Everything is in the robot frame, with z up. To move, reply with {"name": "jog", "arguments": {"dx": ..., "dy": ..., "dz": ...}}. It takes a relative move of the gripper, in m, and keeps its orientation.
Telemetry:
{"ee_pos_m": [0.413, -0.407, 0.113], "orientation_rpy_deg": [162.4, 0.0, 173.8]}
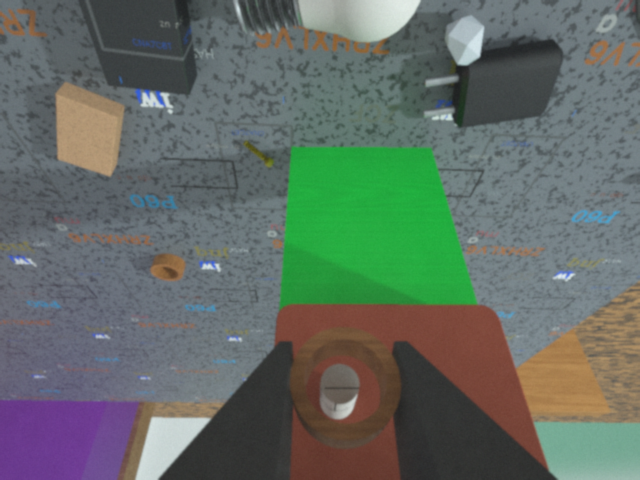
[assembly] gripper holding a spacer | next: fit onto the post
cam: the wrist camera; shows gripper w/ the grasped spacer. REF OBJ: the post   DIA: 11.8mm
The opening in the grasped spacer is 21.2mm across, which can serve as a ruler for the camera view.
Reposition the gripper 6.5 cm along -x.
{"name": "jog", "arguments": {"dx": -0.065, "dy": 0.000, "dz": 0.000}}
